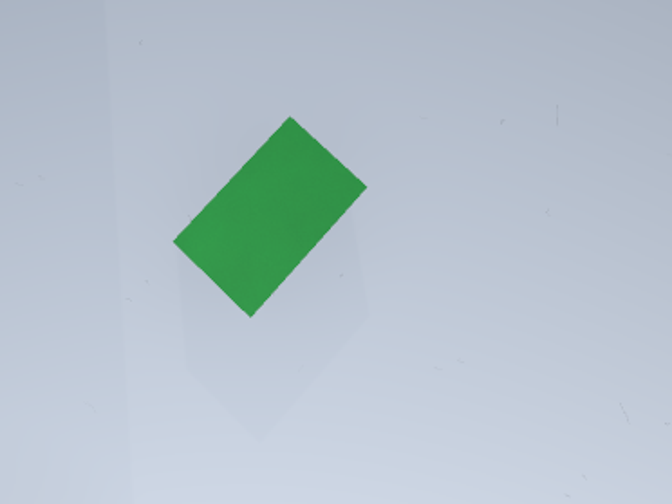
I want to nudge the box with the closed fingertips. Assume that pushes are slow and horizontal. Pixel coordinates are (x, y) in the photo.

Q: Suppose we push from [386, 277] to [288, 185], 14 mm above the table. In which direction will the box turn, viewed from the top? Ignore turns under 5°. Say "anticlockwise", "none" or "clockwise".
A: anticlockwise
